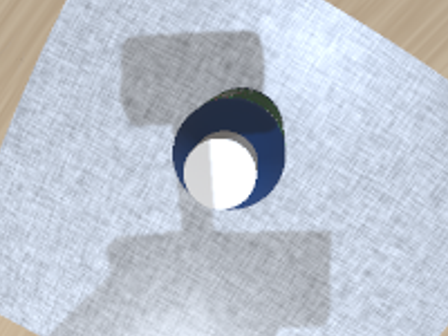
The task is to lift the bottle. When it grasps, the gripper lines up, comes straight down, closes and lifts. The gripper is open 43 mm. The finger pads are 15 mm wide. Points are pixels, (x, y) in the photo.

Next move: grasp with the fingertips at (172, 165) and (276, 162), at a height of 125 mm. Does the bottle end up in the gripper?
Yes.
